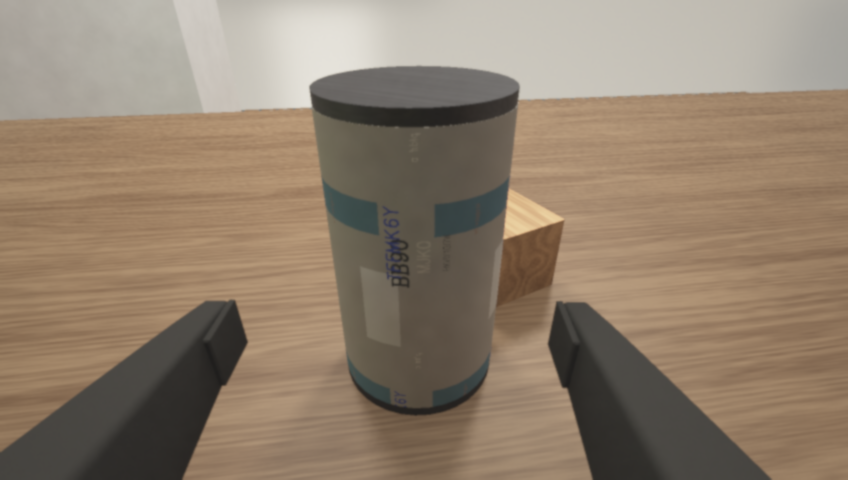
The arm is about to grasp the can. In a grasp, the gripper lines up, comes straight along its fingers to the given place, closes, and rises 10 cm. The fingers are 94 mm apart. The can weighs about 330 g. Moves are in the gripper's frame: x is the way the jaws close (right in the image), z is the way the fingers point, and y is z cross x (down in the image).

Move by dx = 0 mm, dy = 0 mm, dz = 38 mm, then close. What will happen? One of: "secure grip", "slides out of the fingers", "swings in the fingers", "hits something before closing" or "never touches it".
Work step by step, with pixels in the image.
Open fingertips: (280, 253) and (525, 254)
Their height above the table: 61 mm
Way in: clear.
The fingers overlap it by 27 mm from their tips.
Width at the pads: 63 mm
Once gripped, the pads press on it about 15° from head-on.
Weight: about 330 g
Center of mass: (417, 244)
The pads can hold that.
Answer: secure grip
